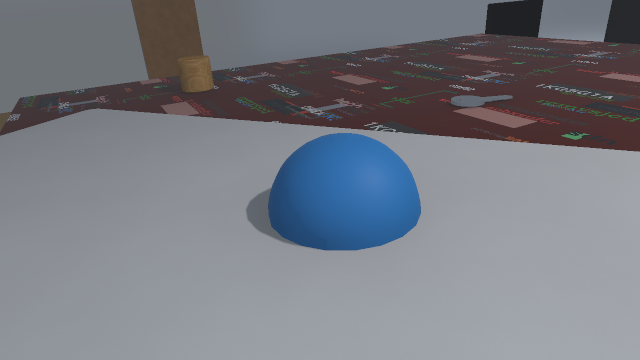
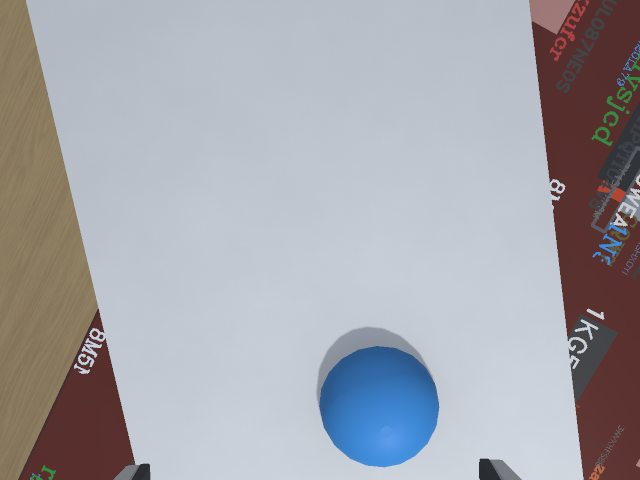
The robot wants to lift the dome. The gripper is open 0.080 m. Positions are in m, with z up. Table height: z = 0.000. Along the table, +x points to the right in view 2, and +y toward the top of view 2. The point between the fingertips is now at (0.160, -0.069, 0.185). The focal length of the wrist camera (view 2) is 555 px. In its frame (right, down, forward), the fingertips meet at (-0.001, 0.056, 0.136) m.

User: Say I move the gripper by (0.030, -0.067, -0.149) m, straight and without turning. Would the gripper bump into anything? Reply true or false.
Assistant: false

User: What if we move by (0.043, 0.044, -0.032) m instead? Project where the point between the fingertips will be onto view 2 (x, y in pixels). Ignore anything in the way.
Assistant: (460, 266)

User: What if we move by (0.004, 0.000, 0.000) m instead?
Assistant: (332, 469)

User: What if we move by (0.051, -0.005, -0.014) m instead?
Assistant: (501, 456)
